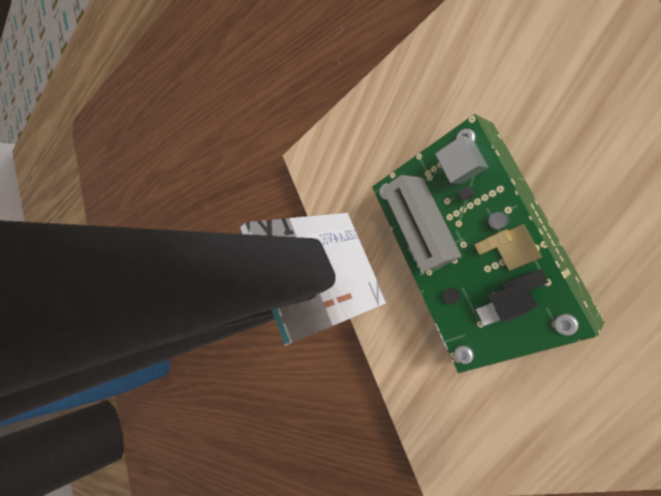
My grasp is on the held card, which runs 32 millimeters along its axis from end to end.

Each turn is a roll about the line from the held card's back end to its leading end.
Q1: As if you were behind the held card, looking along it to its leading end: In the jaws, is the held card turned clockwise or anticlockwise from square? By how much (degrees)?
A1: Clockwise, 4°
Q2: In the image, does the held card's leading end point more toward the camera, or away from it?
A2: Away
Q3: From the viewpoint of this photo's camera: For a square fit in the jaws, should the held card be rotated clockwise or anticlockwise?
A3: Anticlockwise
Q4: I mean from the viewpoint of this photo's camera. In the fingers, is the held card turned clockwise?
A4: Yes
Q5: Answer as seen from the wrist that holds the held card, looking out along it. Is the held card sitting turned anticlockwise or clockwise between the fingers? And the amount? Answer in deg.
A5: Clockwise, 4°
